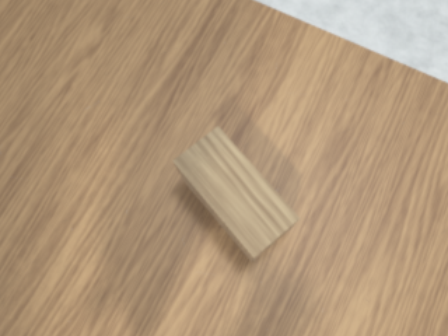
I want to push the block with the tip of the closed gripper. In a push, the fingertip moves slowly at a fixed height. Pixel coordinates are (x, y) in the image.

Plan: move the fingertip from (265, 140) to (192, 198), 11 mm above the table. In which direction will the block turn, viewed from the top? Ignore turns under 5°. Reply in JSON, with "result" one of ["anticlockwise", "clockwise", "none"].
{"result": "anticlockwise"}
